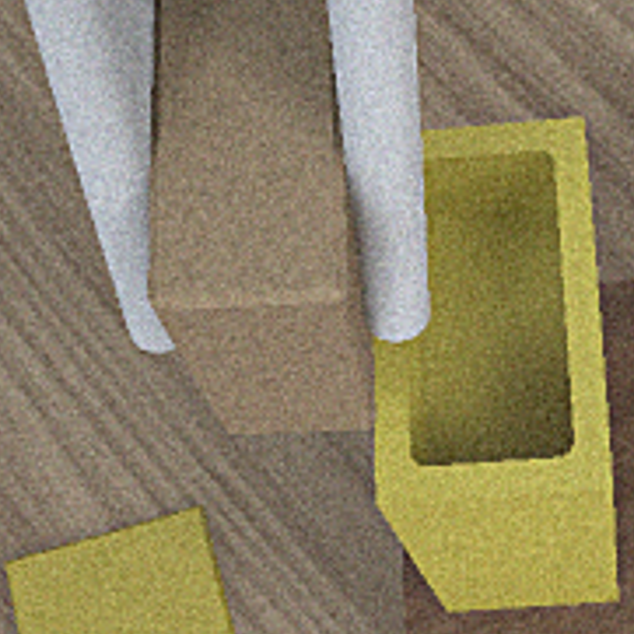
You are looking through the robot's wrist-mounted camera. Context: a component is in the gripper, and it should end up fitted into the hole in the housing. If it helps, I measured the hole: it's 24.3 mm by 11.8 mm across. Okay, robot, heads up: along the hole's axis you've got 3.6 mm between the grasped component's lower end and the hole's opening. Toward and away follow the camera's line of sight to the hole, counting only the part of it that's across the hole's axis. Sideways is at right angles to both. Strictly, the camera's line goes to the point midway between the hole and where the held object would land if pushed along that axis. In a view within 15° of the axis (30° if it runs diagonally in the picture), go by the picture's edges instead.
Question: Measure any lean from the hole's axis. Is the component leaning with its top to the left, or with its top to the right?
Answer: Top to the right

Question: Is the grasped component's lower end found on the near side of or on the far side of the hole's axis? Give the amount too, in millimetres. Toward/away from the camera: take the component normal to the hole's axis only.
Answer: 6 mm to the far side

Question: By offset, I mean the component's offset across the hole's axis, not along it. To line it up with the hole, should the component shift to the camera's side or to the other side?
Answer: the camera's side

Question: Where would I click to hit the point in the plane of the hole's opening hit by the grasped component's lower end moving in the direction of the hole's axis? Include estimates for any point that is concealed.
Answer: (306,296)

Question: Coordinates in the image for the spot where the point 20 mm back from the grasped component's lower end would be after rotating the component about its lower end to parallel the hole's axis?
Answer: (233,160)

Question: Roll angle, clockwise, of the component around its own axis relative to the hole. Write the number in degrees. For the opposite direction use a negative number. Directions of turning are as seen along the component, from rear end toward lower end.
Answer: 0

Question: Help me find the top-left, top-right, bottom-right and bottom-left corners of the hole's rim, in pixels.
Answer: (400,161), (553,148), (575,456), (409,467)

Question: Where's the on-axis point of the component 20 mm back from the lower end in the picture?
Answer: (265,173)

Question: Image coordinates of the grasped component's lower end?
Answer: (297,278)

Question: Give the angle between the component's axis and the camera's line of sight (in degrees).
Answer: 20

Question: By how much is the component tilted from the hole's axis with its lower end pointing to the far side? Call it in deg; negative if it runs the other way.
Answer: 5

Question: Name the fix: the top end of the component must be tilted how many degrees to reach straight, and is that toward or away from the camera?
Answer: 5 degrees away from the camera

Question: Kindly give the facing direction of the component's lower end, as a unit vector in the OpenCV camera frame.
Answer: [0.04, 0.33, 0.94]

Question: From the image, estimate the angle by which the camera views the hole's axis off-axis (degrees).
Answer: 21

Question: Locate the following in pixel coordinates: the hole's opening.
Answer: (484,303)

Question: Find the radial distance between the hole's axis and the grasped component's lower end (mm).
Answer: 13

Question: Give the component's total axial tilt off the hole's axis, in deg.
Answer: 6
